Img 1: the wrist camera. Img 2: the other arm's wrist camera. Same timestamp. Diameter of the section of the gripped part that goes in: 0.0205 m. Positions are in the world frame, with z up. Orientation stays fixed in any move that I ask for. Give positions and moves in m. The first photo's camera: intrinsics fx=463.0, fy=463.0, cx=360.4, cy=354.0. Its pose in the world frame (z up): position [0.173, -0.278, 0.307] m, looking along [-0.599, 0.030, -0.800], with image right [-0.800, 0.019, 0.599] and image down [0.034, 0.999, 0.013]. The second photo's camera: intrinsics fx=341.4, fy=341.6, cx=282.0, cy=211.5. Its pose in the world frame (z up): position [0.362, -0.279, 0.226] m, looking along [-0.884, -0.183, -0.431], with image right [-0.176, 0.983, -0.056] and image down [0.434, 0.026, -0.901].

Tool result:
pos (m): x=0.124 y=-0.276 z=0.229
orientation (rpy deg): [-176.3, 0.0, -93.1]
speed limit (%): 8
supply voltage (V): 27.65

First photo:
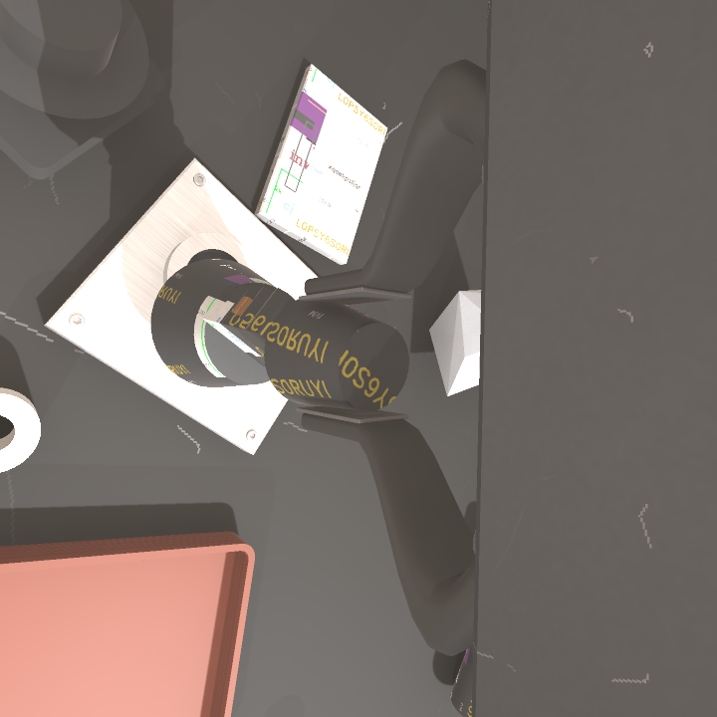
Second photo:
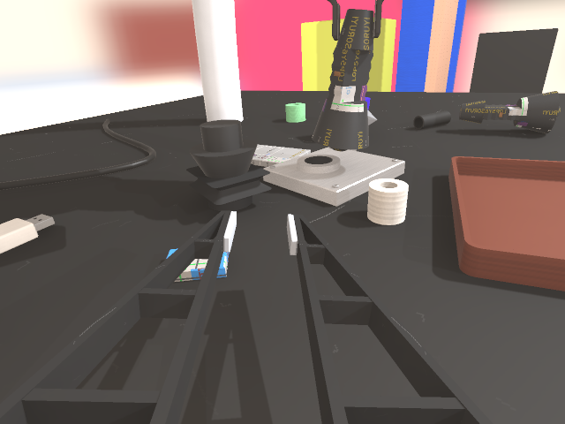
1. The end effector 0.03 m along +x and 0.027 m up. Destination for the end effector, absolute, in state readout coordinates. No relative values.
x=0.154 y=-0.276 z=0.256
